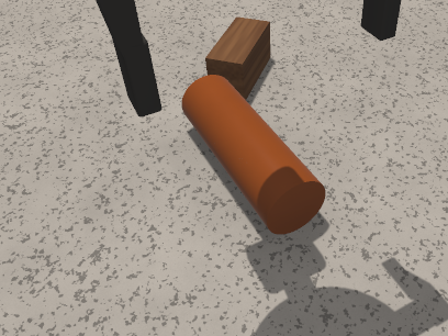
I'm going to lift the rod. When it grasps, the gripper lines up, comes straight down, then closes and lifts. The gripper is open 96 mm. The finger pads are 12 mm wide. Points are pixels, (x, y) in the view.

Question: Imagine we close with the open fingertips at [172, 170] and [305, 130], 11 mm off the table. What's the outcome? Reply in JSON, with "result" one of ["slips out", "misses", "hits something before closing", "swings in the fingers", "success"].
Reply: {"result": "success"}
